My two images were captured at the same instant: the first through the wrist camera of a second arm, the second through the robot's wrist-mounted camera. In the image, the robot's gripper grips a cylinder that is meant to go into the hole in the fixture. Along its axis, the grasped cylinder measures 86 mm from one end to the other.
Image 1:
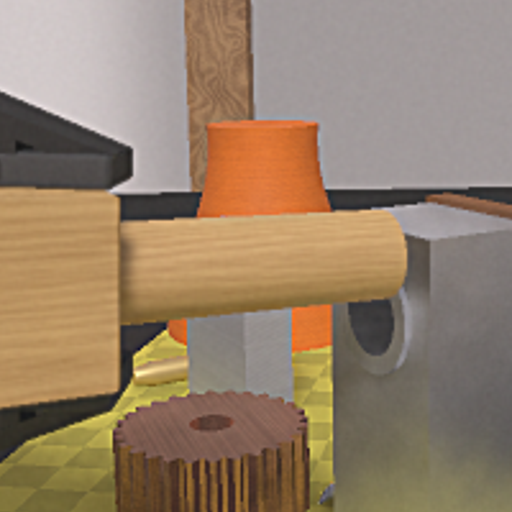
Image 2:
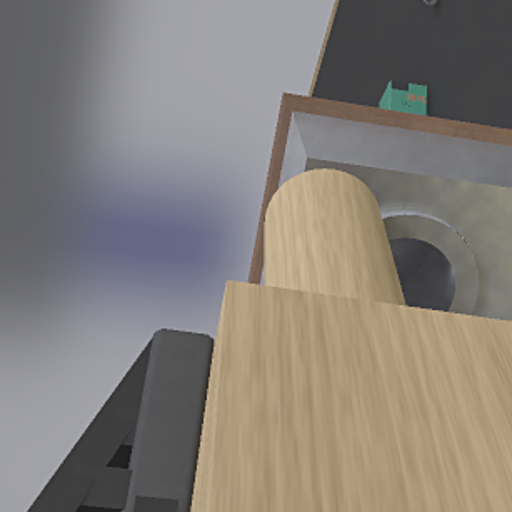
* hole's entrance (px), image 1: [370, 314]
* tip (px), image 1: [382, 254]
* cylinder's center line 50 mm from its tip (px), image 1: [98, 275]
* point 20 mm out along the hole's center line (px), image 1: [275, 331]
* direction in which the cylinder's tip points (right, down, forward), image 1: [0.86, -0.04, 0.50]
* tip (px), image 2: [323, 223]
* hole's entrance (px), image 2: [401, 289]
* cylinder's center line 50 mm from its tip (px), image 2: [352, 432]
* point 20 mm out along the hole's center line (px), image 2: [429, 354]
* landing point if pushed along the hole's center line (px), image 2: [320, 214]
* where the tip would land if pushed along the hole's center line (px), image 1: [398, 251]
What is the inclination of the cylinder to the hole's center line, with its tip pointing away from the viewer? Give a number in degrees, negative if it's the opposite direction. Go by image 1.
-1
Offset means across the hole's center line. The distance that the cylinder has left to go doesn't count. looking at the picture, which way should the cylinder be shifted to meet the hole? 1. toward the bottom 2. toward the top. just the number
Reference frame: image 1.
1
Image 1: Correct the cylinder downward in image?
Yes
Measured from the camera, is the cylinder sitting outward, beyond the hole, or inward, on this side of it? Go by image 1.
Inward
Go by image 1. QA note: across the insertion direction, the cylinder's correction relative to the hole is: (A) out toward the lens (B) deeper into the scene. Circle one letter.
B
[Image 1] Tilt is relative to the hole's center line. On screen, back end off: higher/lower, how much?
Higher, 3°
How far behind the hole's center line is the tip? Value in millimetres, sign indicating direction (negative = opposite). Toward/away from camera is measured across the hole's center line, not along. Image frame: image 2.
-15
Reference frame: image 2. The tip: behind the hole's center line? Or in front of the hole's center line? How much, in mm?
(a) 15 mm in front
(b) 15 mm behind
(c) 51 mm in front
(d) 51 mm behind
a
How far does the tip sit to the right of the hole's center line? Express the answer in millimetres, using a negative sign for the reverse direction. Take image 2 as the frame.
-7
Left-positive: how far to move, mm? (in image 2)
-7 mm
